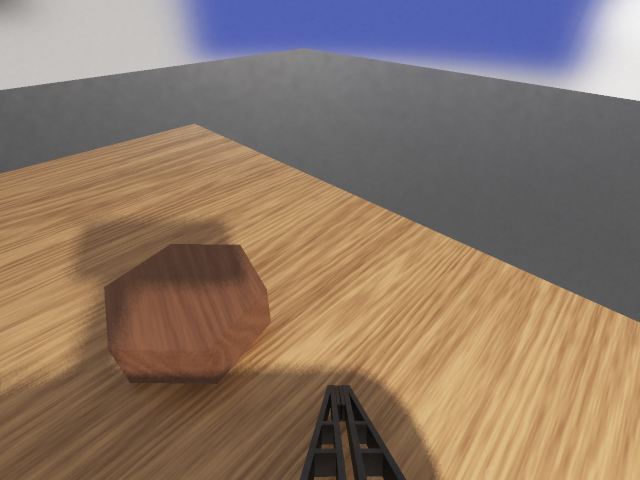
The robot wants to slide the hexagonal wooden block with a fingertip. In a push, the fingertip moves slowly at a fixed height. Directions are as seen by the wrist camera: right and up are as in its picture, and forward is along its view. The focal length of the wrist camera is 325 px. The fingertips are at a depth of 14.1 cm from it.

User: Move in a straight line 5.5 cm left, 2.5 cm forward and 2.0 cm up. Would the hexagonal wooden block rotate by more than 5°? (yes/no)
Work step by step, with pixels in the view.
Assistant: The push goes from [338, 392] to [227, 329].
In the view, it goes mostly left.
The center of mass is at [191, 305]. Projected to the push's height, it's at [193, 310].
The push's line passes through the center of mass.
Pushing left, through the center of mass, slides it with almost no turn.
Answer: no

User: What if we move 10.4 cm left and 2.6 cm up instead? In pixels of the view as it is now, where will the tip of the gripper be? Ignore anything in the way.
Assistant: [96, 333]

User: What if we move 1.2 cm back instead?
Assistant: [340, 406]

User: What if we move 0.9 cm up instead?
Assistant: [338, 372]

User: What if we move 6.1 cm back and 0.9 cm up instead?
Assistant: [352, 472]
